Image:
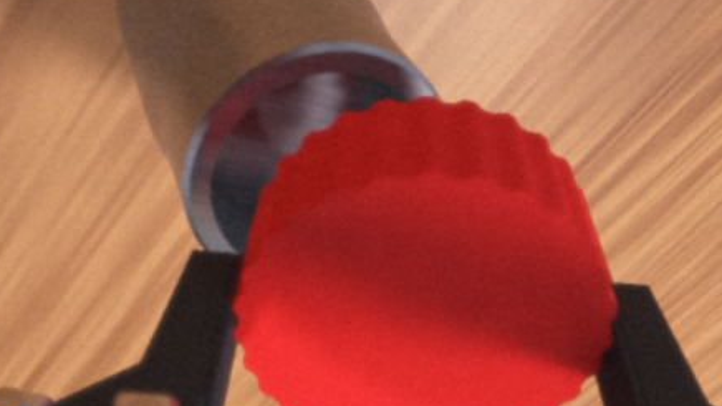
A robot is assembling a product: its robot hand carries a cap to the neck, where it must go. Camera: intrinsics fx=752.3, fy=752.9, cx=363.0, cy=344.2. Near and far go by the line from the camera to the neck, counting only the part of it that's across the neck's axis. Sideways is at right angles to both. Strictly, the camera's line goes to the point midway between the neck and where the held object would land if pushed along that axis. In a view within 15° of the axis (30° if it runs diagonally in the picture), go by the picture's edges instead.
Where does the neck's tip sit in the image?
(325, 183)
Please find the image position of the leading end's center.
(418, 254)
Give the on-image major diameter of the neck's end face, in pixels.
272 px
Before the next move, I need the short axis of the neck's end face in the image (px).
222 px
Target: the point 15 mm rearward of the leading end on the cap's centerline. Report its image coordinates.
(421, 318)
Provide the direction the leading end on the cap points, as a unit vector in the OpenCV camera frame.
[0.03, -0.69, 0.72]
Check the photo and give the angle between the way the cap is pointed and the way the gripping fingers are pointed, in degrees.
0°
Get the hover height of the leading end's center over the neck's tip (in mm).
18 mm
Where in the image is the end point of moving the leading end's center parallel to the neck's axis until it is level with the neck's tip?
(379, 191)
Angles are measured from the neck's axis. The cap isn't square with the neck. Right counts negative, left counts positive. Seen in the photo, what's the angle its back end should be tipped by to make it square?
-18°
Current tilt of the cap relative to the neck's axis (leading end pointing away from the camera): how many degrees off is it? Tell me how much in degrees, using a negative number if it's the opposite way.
+11
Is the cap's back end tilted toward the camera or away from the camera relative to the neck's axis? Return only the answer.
toward
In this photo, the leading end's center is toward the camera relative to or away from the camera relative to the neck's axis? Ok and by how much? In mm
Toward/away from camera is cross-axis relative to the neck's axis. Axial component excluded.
away, 7 mm
